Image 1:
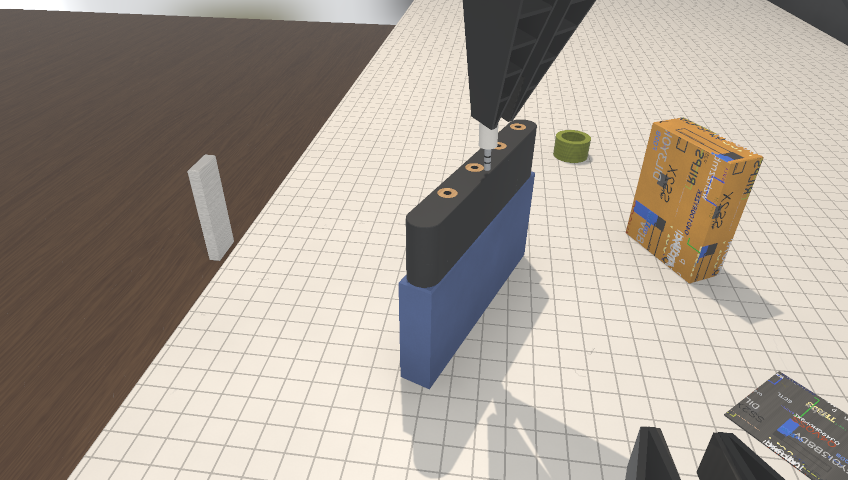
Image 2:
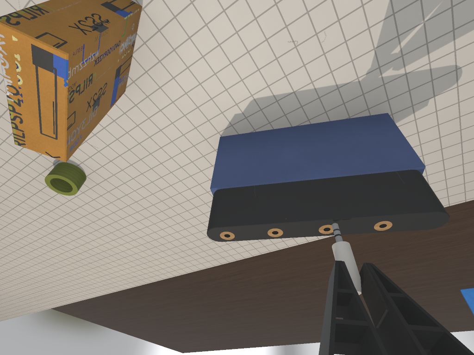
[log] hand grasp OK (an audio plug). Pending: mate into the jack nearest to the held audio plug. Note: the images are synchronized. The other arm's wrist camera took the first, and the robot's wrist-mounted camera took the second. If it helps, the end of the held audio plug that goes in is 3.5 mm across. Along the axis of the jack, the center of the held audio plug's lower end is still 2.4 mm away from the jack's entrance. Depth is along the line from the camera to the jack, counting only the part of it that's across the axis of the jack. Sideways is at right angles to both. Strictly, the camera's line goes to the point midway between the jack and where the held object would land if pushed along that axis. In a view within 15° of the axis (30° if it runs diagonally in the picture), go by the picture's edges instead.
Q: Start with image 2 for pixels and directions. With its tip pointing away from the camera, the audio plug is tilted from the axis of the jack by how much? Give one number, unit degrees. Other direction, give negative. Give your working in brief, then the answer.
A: If it were straight, the audio plug would be seen about 56° from end-on
It's seen about 58° from end-on
Its tail end leans 58 - 56 = 2° further from the camera, so its tip points nearer to the camera
Final answer: -2
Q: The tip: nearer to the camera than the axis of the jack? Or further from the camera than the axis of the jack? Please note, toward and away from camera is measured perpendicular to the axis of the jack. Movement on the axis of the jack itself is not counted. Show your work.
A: Image 2: tip at (334, 224), jack at (327, 229)
Image 1: tip at (487, 169), jack at (474, 167)
Let g be the gap along the axis, d the offset away from image 2's camera, and s the offset to the right in image 2
s ≈ 5.0 mm
In image 2 it looks -2.4 mm out along the axis: 0.84 g + 0.54 d - 0.01 s = -2.4
In image 1 it looks 6.6 mm across the axis (right is positive): -0.97 d - 0.23 s = 6.6
Solving: g = 2.3 mm, d = -8.0 mm
Final answer: nearer
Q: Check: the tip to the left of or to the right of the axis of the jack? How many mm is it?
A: 5.0 mm right
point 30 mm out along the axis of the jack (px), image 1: (478, 114)
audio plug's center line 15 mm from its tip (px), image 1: (488, 143)
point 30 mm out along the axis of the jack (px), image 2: (337, 276)
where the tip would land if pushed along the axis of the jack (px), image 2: (333, 220)
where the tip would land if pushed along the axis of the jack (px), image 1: (486, 173)
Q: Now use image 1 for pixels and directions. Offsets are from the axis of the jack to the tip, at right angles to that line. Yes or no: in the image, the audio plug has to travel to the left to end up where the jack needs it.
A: Yes
